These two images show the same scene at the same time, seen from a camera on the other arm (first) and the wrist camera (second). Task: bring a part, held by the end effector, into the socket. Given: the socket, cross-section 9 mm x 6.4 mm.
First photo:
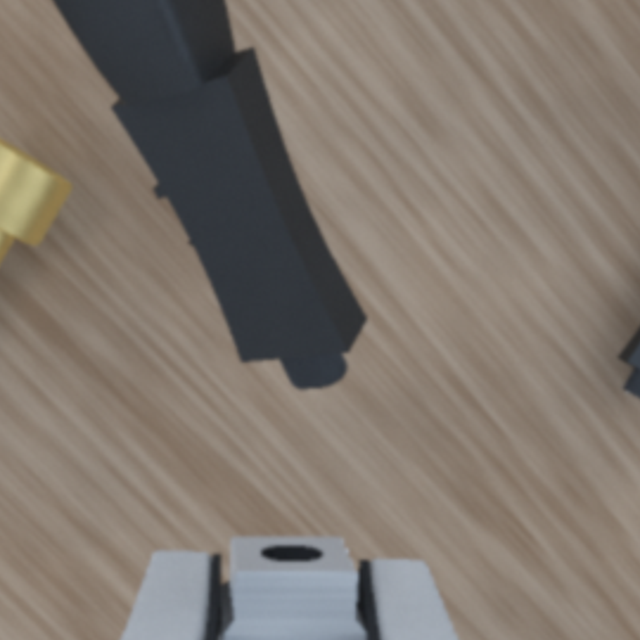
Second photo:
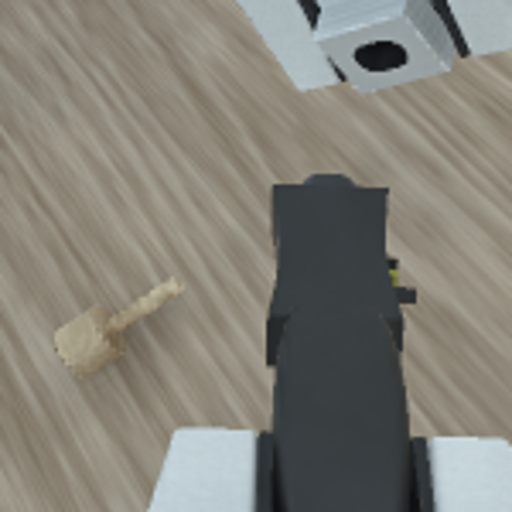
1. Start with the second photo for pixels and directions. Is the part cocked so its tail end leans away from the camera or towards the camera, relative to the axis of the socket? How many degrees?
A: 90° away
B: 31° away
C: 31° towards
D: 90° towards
C
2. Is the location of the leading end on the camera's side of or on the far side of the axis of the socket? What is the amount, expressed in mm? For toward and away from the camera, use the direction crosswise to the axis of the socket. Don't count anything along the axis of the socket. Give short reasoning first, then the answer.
The second photo: leading end at (328, 191), socket at (380, 56)
The first photo: leading end at (319, 375), socket at (291, 553)
Let g be the gap along the axis, d the offset away from the second photo's camera, and s the offset to the right in the second photo
s ≈ -2.4 mm
In the second photo it looks 20.7 mm out along the axis: 0.77 g + 0.64 d = 20.7
In the first photo it looks 2.8 mm across the axis (right is positive): 0.58 d - 0.81 s = 2.8
Solving: g = 25.7 mm, d = 1.5 mm
Answer: Far side, 1.5 mm
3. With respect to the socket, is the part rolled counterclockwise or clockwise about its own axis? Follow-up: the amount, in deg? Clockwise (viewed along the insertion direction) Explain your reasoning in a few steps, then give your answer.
Across its leading end, its midline runs from (301, 190) to (355, 192)
Matched to the socket, that would run from (305, 204) to (352, 178)
So it's rolled about 34° clockwise
Answer: Clockwise, 34°
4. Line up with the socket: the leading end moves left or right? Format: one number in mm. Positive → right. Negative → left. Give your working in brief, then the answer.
Leading end at (328, 191), socket at (380, 56)
Gap along the axis ≈ 25.7 mm
Pushed straight in, it lands at (364, 58)
Its miss has a component of 15.8 px left
Scale that way ≈ 6.5 px/mm
Offset = 15.8 / 6.5 = 2.4 mm
Answer: 2.4
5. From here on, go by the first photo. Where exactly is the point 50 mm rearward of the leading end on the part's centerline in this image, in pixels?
(154, 19)
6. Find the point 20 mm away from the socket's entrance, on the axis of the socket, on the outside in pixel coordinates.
(297, 415)
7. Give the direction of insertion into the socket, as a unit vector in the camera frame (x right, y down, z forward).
[-0.03, 0.97, 0.26]
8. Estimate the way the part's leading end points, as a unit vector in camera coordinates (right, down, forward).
[0.38, 0.75, 0.55]
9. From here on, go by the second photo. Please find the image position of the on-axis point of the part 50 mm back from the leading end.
(335, 373)
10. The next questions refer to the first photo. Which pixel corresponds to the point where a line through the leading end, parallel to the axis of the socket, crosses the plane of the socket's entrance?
(311, 554)
